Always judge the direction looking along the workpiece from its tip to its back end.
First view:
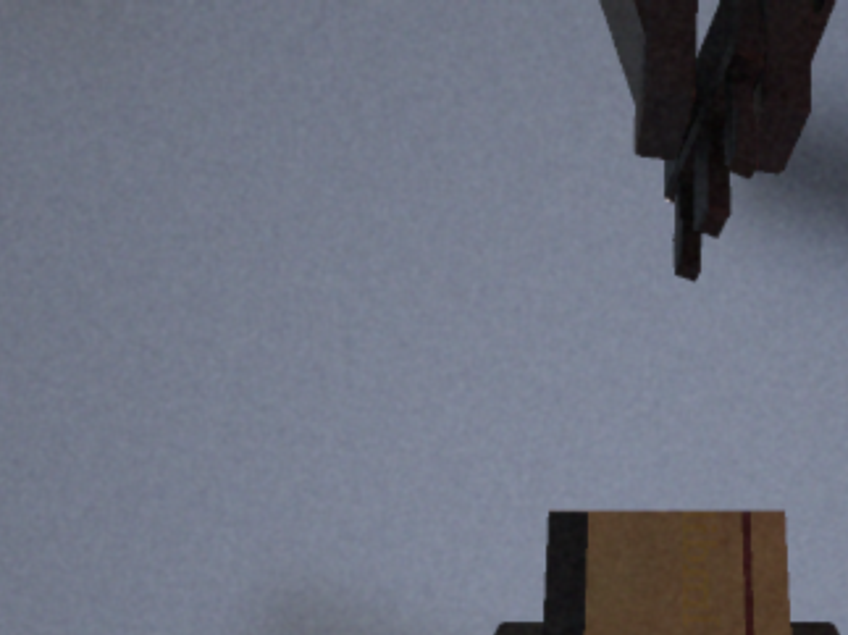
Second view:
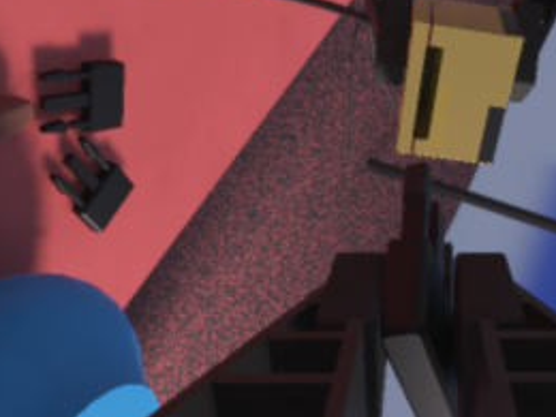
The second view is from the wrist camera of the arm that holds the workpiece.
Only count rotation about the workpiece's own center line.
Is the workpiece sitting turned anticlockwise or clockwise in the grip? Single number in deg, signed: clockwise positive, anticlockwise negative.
+14

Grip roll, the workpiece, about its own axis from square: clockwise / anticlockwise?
Clockwise
